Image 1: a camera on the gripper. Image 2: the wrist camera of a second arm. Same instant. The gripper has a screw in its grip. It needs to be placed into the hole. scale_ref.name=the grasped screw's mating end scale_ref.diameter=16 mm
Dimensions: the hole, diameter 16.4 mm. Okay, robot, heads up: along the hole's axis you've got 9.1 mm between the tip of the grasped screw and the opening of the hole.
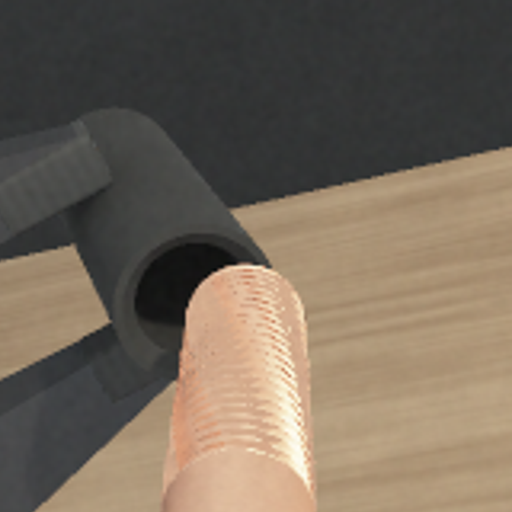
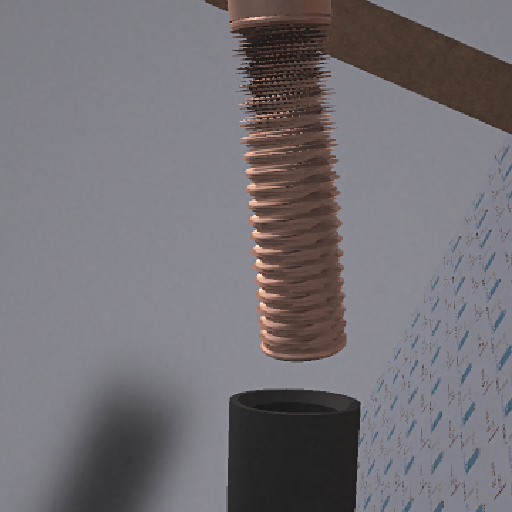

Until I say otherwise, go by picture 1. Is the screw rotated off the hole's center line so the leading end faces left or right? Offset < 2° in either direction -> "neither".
Right

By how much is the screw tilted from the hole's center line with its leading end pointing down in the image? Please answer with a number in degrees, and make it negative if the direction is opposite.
-1

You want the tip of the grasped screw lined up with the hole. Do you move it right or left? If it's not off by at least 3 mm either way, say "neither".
Left

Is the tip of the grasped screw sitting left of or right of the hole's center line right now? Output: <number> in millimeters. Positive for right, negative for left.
4.6

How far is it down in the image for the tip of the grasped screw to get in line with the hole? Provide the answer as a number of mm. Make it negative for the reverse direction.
1.0
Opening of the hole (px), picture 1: (196, 304)
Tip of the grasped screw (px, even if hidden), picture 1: (245, 317)
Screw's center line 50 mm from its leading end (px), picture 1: (238, 505)
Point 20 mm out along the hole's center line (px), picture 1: (231, 360)
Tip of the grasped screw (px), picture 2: (303, 346)
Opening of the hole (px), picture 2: (295, 400)
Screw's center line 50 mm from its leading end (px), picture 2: (282, 40)
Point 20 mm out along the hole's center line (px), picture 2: (299, 286)
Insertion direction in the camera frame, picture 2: [-0.04, 0.99, 0.15]
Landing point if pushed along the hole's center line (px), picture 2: (301, 396)
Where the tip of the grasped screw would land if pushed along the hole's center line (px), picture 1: (229, 294)

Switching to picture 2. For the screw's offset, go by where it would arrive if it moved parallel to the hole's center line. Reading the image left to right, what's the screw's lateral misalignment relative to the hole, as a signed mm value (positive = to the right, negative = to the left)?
+1.1 mm
